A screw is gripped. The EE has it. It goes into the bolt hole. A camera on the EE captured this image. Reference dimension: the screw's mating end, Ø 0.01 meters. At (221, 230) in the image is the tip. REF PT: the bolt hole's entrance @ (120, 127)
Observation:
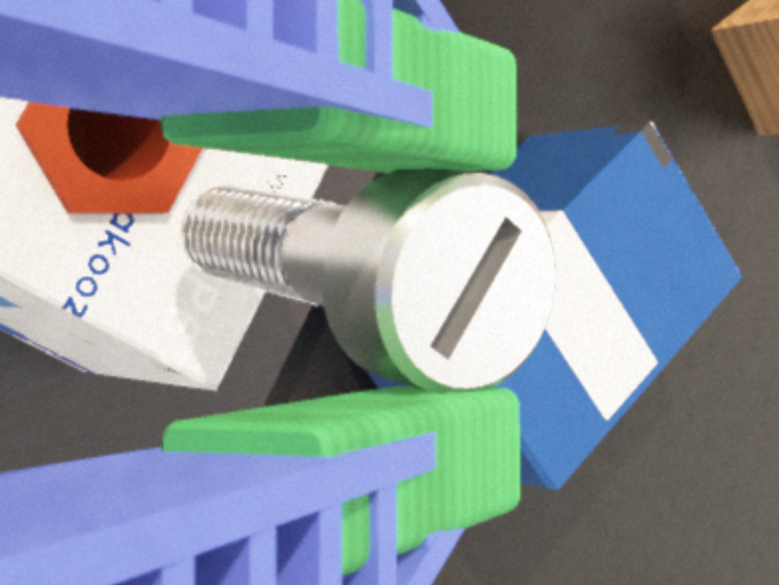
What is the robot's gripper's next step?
Swing the screw's rear end 7.6 degrees toward the top of the picture, pivoting on its tip. Move the screw 12.2 mm toward the top of the picture and 6.5 mm nearer to the camera. Then guide it straight in.
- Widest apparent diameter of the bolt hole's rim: 108 px
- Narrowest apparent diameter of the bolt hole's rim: 102 px
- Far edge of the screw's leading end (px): (261, 224)
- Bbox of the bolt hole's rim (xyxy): [67, 74, 170, 180]
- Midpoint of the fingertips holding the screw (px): (449, 279)
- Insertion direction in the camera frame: [-0.62, 0.03, 0.78]
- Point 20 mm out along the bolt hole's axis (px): (200, 111)
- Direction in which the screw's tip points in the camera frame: [-0.65, -0.10, 0.75]
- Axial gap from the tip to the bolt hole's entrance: 7.1 mm
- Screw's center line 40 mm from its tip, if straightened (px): (427, 220)
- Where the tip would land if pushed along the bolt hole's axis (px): (192, 232)
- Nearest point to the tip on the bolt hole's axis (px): (146, 122)
